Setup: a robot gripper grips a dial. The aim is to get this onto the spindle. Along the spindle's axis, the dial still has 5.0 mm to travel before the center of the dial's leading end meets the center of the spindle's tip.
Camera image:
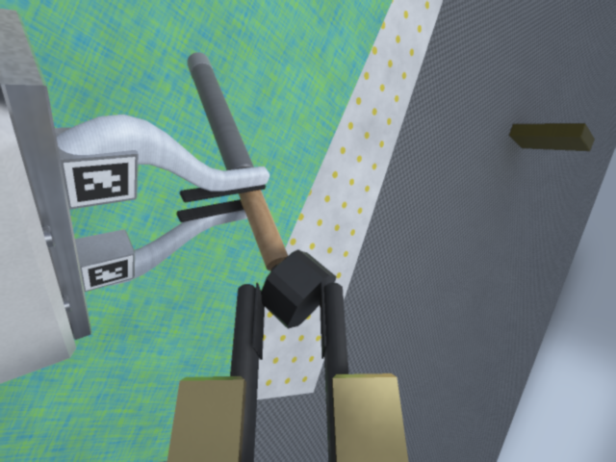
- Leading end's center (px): (283, 275)
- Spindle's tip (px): (279, 267)
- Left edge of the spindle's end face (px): (271, 270)
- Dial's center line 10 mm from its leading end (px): (305, 295)
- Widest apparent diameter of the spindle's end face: 18 px
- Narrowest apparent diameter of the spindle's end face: 8 px
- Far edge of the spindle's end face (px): (280, 270)
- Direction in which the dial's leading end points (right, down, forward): [-0.73, -0.59, 0.36]
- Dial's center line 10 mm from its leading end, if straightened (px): (294, 302)
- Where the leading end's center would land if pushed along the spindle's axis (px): (278, 263)
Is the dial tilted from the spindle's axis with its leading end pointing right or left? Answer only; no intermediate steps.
Left
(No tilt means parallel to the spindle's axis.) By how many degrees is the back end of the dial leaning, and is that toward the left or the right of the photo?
25°, toward the right.
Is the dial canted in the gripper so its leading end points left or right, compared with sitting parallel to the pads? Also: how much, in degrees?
Left, 46 degrees
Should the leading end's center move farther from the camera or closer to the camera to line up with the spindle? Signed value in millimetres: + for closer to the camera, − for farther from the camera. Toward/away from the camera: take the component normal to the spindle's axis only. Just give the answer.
-3.6
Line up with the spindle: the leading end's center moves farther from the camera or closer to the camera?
Farther
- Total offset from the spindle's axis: 3.6 mm
